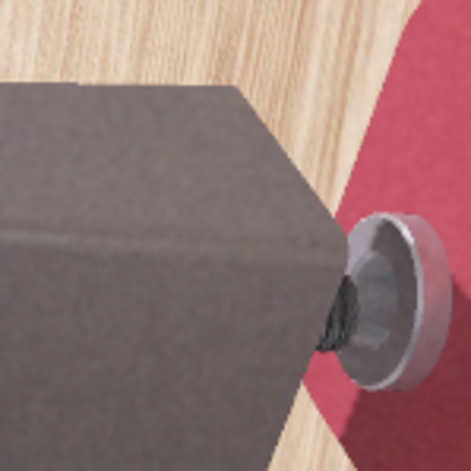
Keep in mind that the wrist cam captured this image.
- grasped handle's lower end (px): (340, 313)
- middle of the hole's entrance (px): (370, 301)
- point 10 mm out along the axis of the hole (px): (273, 295)
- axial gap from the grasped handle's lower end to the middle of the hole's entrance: 4.3 mm
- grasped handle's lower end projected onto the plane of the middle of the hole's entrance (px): (382, 315)
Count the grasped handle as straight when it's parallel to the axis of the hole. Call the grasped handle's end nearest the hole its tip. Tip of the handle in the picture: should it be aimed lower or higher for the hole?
higher
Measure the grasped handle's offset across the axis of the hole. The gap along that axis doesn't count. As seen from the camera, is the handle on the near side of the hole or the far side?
near
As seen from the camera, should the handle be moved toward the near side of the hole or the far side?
far
